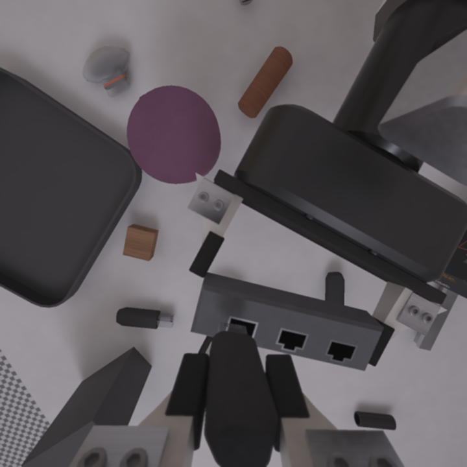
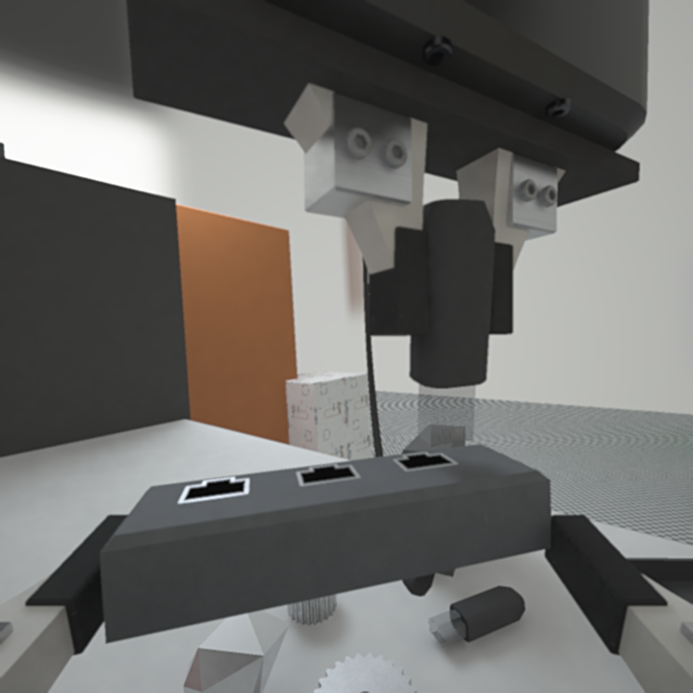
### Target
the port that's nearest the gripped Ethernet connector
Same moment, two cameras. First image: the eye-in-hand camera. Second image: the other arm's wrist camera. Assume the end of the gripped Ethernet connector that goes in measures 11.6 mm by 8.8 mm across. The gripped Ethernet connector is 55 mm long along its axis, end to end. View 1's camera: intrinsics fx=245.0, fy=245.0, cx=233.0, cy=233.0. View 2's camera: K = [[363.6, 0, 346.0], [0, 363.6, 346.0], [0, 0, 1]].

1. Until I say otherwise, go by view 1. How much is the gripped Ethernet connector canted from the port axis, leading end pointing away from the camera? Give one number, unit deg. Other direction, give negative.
+8.8
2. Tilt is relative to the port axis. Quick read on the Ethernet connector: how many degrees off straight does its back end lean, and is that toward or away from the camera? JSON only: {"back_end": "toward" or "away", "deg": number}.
{"back_end": "toward", "deg": 8.8}
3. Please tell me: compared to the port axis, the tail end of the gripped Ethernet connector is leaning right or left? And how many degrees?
3.1° right
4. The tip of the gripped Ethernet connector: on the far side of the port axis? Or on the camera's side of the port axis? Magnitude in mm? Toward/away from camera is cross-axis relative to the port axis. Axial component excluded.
2.2 mm to the camera's side
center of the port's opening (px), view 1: (241, 327)
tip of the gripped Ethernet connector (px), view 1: (231, 330)
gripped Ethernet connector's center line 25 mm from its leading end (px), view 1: (234, 364)
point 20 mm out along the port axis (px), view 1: (243, 358)
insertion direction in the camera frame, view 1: [-0.01, -0.22, 0.98]
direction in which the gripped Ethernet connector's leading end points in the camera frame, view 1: [-0.06, -0.06, 1.00]
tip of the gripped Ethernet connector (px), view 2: (444, 437)
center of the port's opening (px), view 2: (424, 461)
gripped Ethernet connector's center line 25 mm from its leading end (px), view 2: (448, 338)
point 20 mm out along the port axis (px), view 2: (421, 381)
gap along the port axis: 5.6 mm
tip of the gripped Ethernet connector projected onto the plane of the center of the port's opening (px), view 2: (445, 460)
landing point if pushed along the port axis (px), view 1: (231, 323)
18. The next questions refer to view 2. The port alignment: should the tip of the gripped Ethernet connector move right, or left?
left
